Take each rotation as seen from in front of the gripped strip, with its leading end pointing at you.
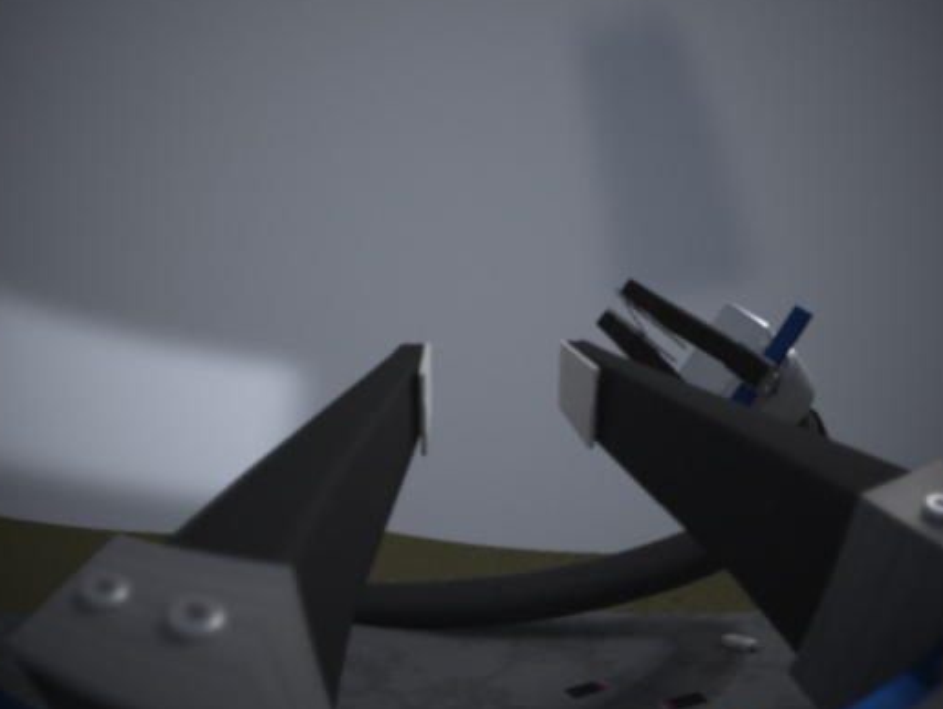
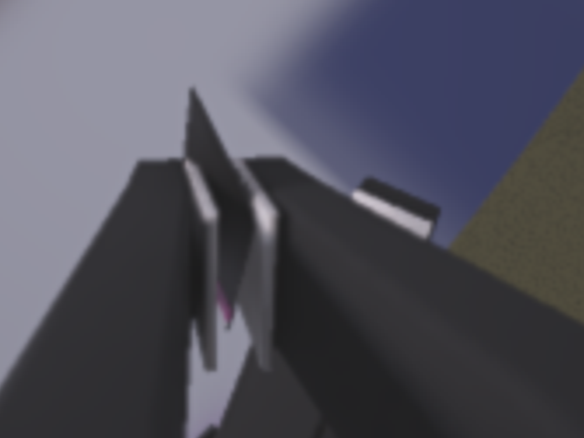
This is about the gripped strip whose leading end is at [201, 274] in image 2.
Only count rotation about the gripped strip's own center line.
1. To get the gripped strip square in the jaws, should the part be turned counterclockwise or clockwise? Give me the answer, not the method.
counterclockwise
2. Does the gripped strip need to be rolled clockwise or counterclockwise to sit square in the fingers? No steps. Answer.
counterclockwise
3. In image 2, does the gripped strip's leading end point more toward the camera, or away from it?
away
